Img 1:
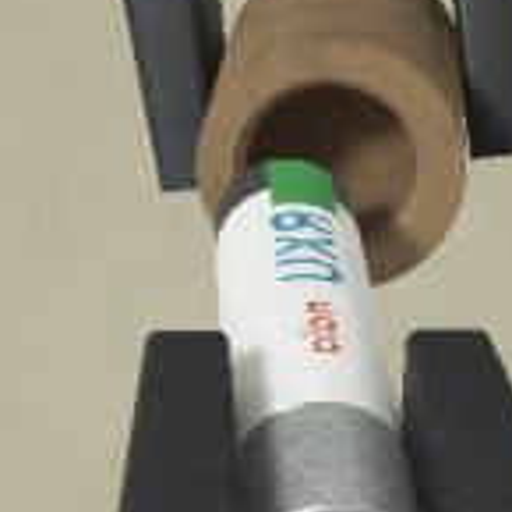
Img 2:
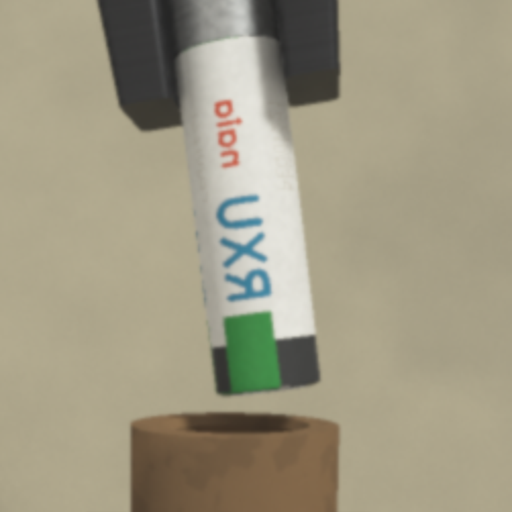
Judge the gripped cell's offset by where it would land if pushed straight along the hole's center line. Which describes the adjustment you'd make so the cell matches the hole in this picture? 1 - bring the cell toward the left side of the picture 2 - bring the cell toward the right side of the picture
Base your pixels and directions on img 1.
2
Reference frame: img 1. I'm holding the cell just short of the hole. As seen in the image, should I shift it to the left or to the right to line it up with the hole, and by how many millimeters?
To the right, 2.8 mm
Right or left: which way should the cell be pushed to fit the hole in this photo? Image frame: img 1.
It should be pushed to the right.
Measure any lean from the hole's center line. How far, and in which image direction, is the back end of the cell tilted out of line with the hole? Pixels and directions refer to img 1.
8.1° to the right
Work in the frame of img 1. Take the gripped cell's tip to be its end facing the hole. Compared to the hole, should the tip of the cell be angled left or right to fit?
Right.
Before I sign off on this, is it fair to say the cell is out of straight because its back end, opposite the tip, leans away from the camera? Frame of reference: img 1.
Yes
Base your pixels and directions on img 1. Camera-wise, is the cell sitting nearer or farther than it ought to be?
farther
